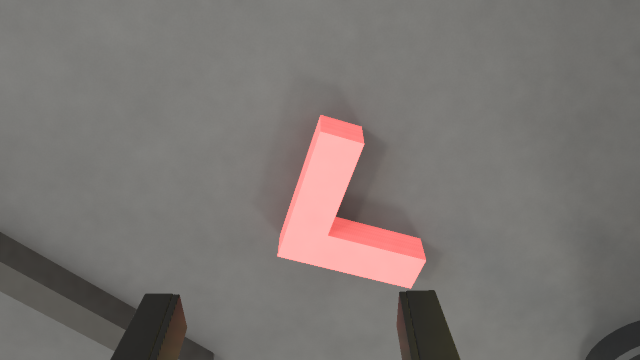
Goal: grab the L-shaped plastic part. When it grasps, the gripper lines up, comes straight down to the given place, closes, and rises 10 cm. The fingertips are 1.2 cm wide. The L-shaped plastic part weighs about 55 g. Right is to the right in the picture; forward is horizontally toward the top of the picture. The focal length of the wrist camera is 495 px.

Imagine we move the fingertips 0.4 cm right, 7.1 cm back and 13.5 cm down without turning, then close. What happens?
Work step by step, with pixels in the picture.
Open fingertips: [268, 222] and [364, 220]
Their height above the table: 1.0 cm
Way in: clear.
The fingers overlap it by 0.9 cm from their tips.
Width at the pads: 2.7 cm
Once gripped, the pads press on it about 15° from head-on.
Weight: about 55 g
Center of mass: [340, 219], 1.4 cm horizontally from the middle of where it's gripped
The pads can hold that.
Answer: It's held firmly, and lifts cleanly.
